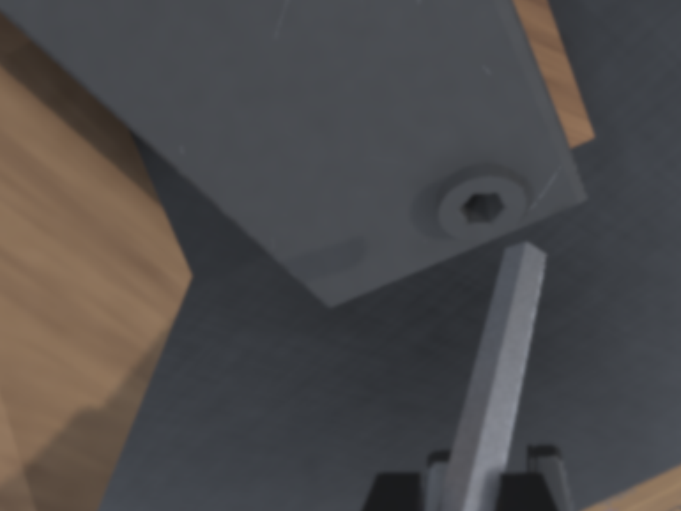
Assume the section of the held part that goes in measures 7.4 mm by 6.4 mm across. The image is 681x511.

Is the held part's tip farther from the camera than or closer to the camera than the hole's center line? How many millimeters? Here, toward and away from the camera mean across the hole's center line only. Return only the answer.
1 mm closer
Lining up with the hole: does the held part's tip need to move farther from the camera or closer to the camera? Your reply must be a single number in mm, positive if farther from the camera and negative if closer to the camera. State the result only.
+1
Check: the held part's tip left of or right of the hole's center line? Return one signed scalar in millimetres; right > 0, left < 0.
+5
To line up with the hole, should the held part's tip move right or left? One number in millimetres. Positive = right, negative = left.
-5
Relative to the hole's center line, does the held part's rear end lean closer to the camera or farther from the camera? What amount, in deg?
18° closer
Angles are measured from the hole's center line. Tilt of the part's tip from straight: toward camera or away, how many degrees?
Away, 18°
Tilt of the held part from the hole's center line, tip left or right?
right
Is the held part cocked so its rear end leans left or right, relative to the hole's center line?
left
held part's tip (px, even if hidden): (524, 258)
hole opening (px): (482, 210)
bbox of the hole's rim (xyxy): [460, 194, 504, 225]
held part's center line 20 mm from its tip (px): (505, 341)
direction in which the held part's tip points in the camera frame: [0.20, -0.72, 0.66]
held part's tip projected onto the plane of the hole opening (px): (508, 196)
